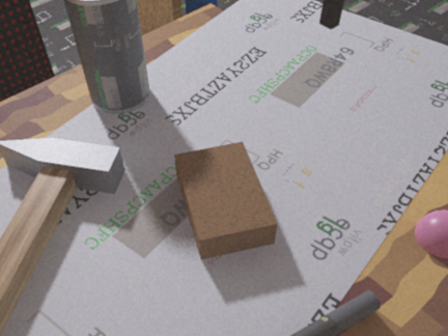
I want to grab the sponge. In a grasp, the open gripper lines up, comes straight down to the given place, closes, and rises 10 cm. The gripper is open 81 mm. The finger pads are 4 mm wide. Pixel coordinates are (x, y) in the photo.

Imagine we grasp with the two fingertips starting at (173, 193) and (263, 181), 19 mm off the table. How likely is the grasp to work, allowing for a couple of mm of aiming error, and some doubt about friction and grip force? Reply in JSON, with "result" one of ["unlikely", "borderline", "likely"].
{"result": "likely"}
